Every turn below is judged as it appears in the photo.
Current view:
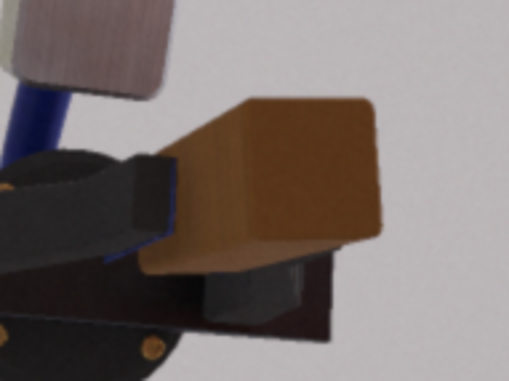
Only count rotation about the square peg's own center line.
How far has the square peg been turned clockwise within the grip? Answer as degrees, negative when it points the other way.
-7

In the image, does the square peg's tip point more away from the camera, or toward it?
toward
